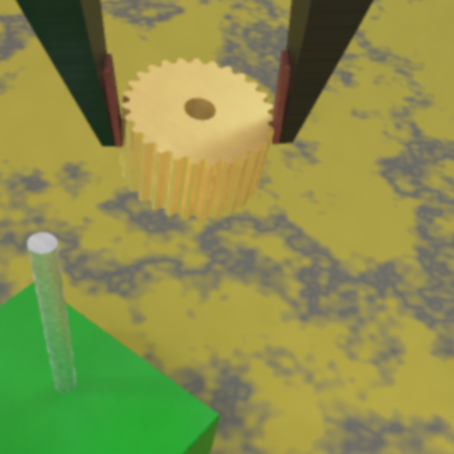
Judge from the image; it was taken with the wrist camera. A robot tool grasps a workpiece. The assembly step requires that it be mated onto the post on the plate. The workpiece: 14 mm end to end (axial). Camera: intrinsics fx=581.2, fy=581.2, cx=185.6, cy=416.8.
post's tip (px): (42, 242)

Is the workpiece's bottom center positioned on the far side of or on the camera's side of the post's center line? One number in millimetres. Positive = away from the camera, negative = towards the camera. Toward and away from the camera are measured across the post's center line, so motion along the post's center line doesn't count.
21

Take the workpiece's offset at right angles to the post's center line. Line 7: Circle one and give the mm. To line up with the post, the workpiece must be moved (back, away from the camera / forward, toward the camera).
Forward, toward the camera, 21 mm
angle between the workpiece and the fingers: 8.9°

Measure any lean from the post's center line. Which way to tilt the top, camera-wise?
Away from the camera.

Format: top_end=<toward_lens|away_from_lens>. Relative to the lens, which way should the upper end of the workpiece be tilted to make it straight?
top_end=away_from_lens
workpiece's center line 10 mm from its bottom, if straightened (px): (195, 122)
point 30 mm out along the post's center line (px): (15, 81)
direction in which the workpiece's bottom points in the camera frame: [-0.12, 0.42, 0.90]
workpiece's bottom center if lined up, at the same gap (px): (41, 236)

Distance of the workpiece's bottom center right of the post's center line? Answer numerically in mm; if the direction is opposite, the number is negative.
29

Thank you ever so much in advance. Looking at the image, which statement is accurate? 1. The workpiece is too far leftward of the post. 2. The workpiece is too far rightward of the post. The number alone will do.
2
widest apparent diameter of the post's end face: 30 px
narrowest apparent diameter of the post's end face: 21 px

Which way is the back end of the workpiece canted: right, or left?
It's canted right.

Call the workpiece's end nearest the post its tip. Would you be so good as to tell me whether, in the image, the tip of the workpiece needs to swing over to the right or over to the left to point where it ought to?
It needs to swing 1.7° over to the right.
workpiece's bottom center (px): (190, 167)
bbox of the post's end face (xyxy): [27, 232, 57, 253]
